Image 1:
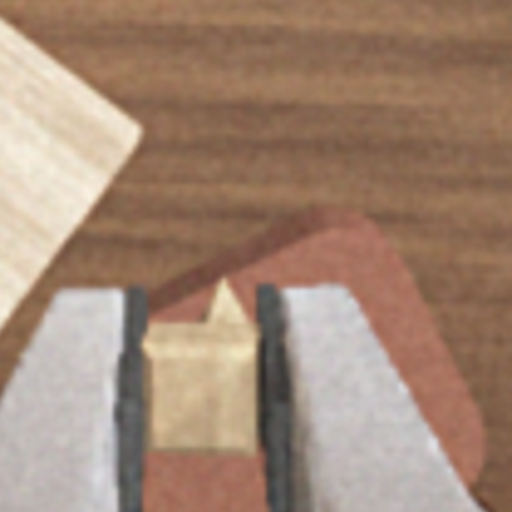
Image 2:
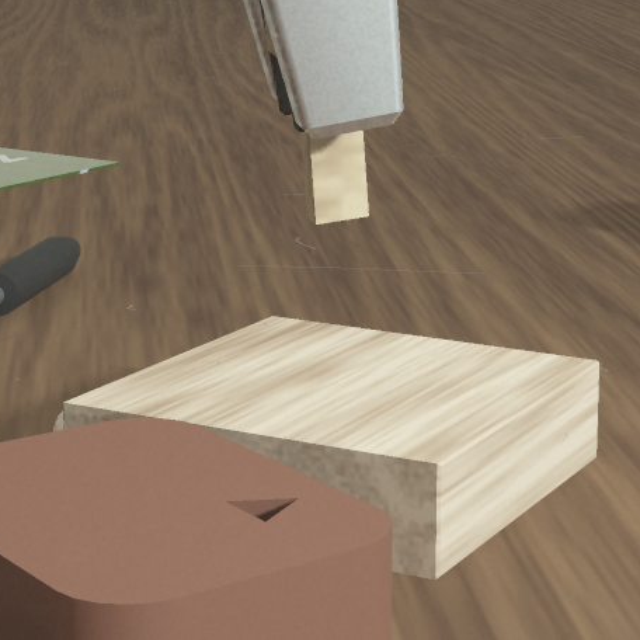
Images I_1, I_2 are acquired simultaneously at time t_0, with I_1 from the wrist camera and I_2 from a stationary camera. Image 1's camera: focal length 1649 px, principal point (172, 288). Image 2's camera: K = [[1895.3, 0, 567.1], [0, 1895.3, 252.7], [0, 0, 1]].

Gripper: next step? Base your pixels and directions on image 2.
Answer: Tilt the held peg's back end 4° right and 5° toward the camera, pivoting on its tip. Twist it 26° counterclockwise, as seen from its back end. Move the held peg 7.5 mm left and 9.5 mm toward the camera. Then push it straight in.
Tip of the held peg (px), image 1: (223, 319)
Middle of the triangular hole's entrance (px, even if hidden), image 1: (289, 335)
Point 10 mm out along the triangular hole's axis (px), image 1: (293, 354)
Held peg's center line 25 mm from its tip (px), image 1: (200, 396)
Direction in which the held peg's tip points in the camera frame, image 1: [0.11, -0.25, 0.96]
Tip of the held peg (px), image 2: (330, 219)
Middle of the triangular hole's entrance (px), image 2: (263, 507)
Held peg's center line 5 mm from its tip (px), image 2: (327, 174)
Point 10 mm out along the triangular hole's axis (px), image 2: (262, 419)
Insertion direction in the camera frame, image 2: [-0.03, 0.98, 0.21]
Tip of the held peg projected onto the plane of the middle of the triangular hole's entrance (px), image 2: (330, 476)
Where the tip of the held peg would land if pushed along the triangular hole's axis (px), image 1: (219, 265)
